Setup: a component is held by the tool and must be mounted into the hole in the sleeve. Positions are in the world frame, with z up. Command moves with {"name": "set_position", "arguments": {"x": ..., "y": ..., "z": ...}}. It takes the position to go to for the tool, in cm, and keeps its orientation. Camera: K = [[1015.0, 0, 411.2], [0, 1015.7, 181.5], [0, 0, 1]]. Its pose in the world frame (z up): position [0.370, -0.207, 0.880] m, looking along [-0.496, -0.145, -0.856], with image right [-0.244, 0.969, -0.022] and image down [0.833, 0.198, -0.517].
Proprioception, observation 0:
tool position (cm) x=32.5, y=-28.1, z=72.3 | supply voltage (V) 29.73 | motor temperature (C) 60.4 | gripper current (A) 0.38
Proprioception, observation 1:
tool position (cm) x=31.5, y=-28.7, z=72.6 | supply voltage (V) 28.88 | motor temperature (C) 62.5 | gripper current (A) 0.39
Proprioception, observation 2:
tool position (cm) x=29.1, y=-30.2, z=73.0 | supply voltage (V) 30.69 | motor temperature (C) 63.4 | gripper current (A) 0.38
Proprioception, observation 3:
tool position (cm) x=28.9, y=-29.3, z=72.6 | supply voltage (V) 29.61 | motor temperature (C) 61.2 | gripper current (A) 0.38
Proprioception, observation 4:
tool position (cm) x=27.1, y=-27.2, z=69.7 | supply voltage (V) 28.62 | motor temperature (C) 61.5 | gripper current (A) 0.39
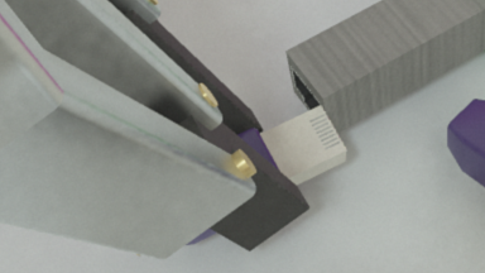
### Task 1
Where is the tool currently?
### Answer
x=27.1, y=-27.2, z=69.7
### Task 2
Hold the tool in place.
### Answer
{"name": "set_position", "arguments": {"x": 27.1, "y": -27.2, "z": 69.7}}
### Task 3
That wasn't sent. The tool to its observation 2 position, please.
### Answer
{"name": "set_position", "arguments": {"x": 29.1, "y": -30.2, "z": 73.0}}
